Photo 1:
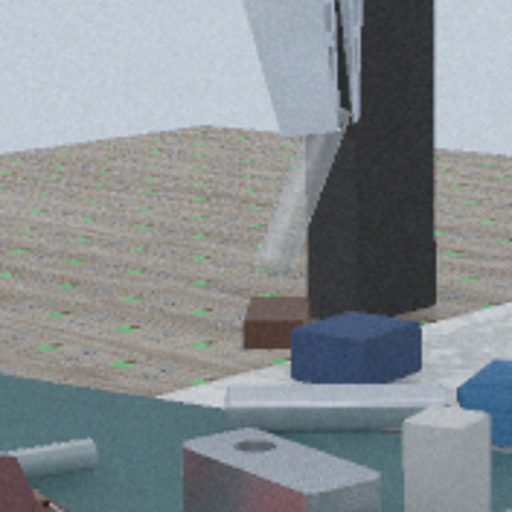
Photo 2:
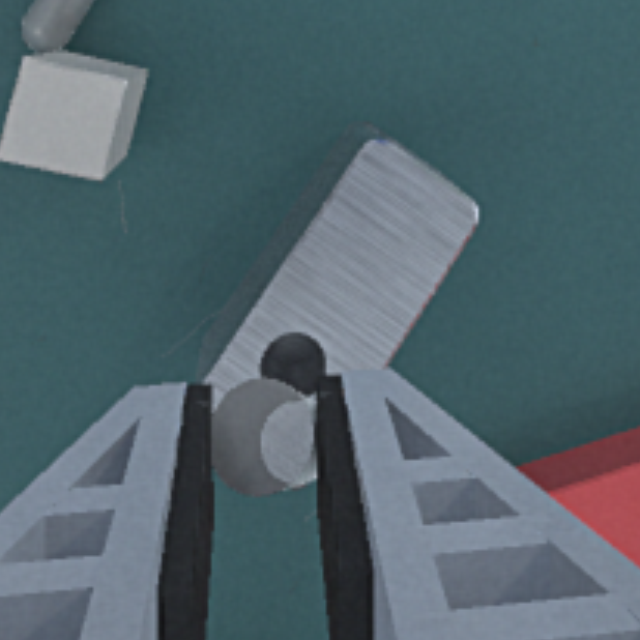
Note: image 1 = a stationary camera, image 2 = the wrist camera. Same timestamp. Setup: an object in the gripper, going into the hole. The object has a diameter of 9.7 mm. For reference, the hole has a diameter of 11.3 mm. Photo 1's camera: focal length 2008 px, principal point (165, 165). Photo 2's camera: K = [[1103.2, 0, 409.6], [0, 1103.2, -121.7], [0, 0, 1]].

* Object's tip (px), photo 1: (269, 274)
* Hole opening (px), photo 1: (254, 446)
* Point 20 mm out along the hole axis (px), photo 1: (253, 371)
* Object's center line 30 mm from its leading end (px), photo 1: (310, 165)
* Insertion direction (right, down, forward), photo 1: [0.02, 0.99, 0.14]
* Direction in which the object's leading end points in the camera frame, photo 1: [-0.34, 0.93, 0.15]
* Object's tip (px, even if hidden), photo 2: (299, 441)
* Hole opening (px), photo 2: (293, 367)
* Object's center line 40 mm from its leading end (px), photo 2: (267, 436)
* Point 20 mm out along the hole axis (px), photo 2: (297, 408)
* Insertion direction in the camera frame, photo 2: [-0.13, 0.13, 0.98]
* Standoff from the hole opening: 45.5 mm
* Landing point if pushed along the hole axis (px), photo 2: (289, 339)
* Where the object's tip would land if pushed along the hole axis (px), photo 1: (271, 447)
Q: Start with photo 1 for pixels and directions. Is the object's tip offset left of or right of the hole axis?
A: Right
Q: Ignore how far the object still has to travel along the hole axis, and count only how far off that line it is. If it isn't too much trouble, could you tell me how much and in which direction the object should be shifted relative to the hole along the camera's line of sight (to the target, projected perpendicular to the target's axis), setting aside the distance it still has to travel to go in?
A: 0.8 mm away from the camera
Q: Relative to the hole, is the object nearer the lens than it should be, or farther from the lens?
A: Nearer
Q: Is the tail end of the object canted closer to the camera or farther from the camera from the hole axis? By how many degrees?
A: 0°
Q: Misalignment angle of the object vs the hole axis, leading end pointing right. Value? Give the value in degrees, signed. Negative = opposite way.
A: -21
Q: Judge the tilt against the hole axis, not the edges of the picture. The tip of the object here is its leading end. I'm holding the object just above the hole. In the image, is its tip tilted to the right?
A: No
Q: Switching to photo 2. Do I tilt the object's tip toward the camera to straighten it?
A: Yes.
